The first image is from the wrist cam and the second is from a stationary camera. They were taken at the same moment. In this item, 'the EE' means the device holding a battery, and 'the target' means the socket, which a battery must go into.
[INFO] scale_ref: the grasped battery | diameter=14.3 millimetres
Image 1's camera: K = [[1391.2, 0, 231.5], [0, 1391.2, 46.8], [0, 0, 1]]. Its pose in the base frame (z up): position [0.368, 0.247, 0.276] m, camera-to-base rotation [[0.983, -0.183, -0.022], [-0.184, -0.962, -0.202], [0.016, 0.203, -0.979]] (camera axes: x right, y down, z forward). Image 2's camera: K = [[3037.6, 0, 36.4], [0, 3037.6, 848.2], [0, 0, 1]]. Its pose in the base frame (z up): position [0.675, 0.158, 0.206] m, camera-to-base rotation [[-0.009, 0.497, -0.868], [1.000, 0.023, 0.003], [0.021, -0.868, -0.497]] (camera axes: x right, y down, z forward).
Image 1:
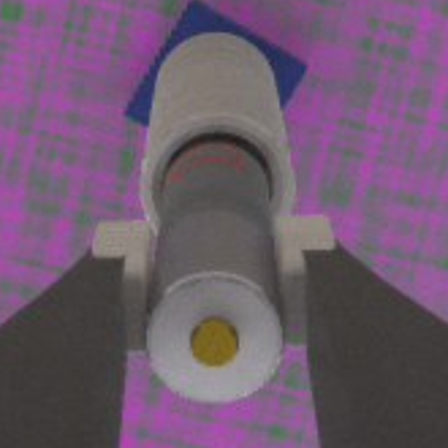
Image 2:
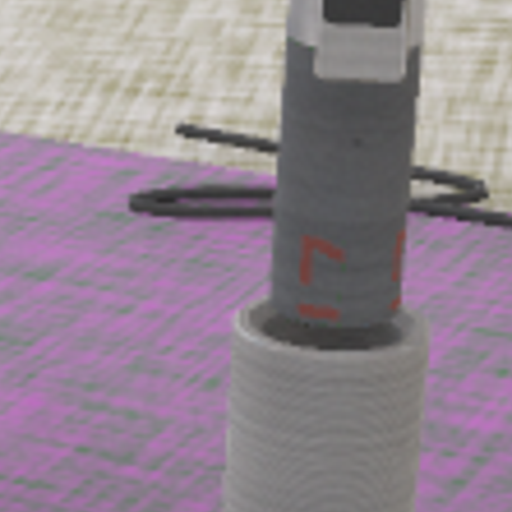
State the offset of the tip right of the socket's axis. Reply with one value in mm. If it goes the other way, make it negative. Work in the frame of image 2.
0.1

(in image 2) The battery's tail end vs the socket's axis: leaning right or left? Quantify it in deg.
0°

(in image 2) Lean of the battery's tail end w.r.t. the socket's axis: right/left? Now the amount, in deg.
0°
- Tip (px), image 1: x=216, y=191
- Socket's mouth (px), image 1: x=217, y=189
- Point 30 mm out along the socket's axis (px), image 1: x=219, y=266
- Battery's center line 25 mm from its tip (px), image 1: x=215, y=255
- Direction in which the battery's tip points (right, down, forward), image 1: [-0.01, -0.20, 0.98]
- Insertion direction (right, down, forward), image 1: [-0.02, -0.20, 0.98]
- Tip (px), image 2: x=333, y=308
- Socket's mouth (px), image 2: x=332, y=321
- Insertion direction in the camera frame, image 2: [-0.02, 0.87, 0.50]
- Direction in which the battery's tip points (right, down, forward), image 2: [-0.03, 0.87, 0.49]
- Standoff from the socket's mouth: 1.4 mm
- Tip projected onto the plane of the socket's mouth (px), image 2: x=332, y=320
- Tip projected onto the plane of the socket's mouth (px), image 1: x=216, y=188
